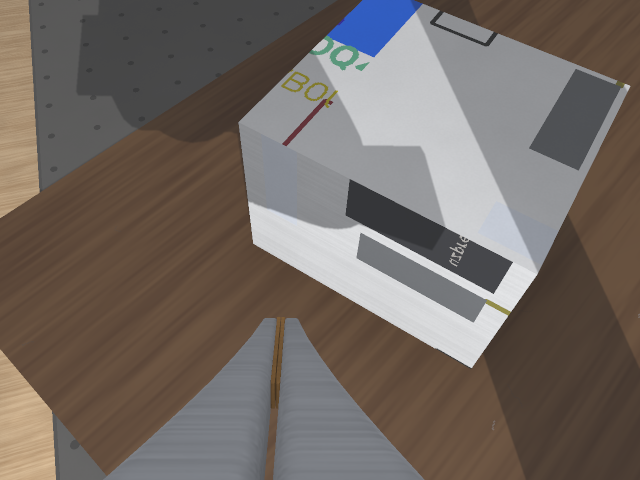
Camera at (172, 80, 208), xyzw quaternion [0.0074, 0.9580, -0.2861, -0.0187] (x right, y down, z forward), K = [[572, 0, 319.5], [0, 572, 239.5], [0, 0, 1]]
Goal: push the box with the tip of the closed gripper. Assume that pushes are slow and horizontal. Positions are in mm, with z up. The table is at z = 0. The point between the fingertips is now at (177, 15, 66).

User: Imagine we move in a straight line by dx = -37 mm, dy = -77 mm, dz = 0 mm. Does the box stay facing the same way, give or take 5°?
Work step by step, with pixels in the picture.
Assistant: The push goes from (281, 327) to (391, 121).
In the picture, it goes mostly up.
The center of mass is at (422, 172). Projected to the push's height, it's at (438, 117).
The push's line passes left of the center of mass.
Pushing up, left of the center of mass, turns it clockwise.
Answer: No.
